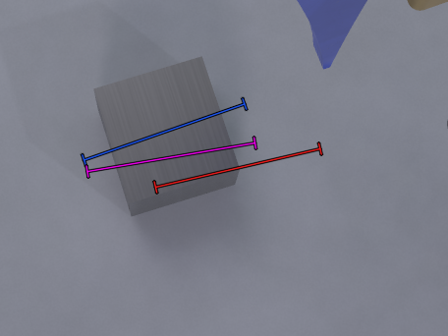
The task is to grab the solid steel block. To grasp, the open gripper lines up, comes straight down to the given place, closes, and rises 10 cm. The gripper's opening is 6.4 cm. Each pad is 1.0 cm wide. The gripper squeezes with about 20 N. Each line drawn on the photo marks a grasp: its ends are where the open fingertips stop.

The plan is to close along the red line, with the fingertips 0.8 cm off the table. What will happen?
A finger hits the solid steel block on the way in.
